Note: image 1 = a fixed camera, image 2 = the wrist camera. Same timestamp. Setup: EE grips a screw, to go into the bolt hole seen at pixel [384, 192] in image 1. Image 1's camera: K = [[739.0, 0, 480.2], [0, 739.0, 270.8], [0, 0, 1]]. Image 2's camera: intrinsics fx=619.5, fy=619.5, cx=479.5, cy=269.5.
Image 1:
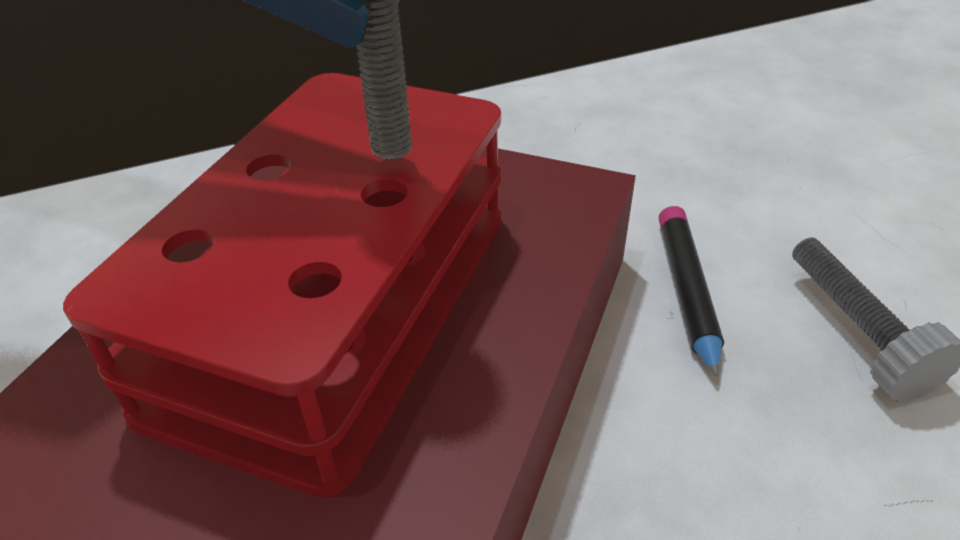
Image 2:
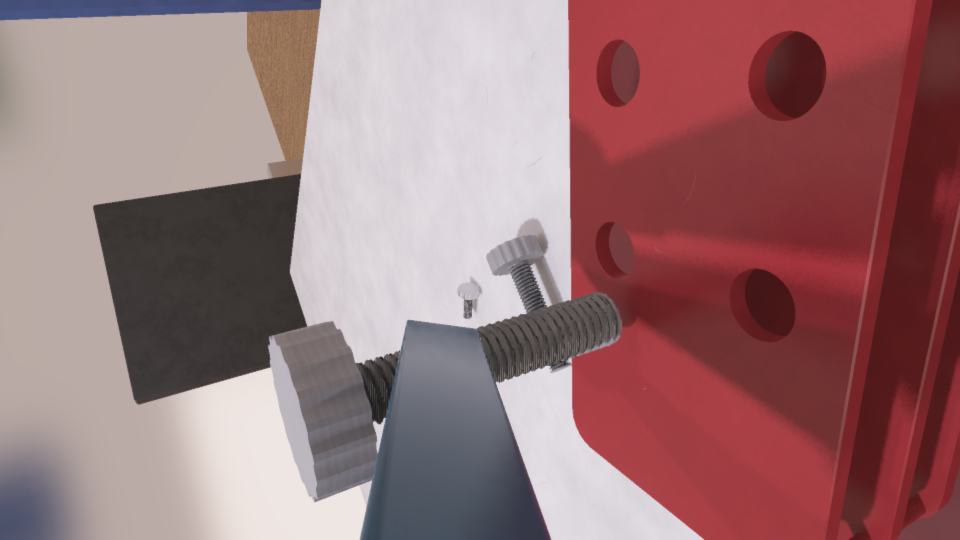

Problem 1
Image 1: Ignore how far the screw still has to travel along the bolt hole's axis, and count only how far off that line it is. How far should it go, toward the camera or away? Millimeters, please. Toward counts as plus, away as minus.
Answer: +17.7 mm
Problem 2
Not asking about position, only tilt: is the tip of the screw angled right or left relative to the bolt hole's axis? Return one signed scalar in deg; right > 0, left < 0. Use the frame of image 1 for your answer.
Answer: 0
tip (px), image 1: (391, 148)
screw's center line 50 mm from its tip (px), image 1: (376, 21)
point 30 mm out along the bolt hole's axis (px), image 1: (374, 121)
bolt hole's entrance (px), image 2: (614, 250)
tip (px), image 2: (605, 317)
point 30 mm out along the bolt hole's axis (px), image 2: (528, 273)
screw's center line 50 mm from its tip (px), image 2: (452, 366)
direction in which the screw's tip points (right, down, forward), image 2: [0.87, -0.22, 0.44]
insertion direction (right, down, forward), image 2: [0.87, -0.22, 0.44]
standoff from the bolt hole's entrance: 7.2 mm
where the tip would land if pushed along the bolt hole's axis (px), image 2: (624, 311)
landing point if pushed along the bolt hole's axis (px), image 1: (393, 164)
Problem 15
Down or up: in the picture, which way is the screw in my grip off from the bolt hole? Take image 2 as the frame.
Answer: down
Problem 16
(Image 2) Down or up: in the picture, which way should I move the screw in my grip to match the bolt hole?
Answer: up
